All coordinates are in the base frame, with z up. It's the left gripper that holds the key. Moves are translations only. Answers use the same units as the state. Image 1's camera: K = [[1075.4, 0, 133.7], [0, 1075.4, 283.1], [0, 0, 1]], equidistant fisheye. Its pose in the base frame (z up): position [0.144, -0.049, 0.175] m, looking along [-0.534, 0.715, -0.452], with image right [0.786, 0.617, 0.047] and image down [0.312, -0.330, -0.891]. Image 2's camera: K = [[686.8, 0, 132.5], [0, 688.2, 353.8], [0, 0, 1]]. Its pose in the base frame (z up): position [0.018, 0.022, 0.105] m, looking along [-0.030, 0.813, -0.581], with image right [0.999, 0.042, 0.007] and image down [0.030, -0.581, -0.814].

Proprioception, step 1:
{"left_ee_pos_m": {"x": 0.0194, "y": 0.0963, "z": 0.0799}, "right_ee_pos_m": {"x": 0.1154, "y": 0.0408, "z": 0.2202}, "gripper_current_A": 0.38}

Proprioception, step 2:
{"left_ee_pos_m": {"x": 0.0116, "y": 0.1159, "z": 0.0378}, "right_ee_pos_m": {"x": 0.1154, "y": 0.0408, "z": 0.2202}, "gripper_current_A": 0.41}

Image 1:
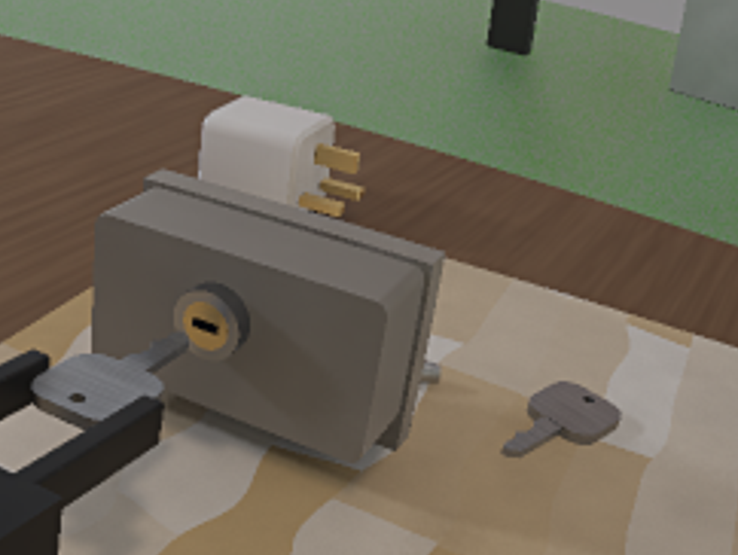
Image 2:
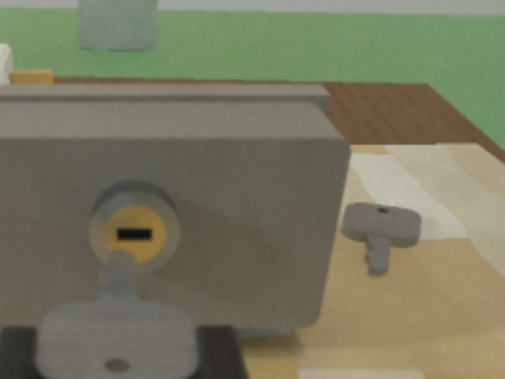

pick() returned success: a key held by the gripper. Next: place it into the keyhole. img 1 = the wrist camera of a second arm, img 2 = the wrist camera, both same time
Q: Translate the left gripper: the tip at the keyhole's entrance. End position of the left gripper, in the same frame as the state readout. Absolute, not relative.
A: {"x": 0.0150, "y": 0.1213, "z": 0.0401}
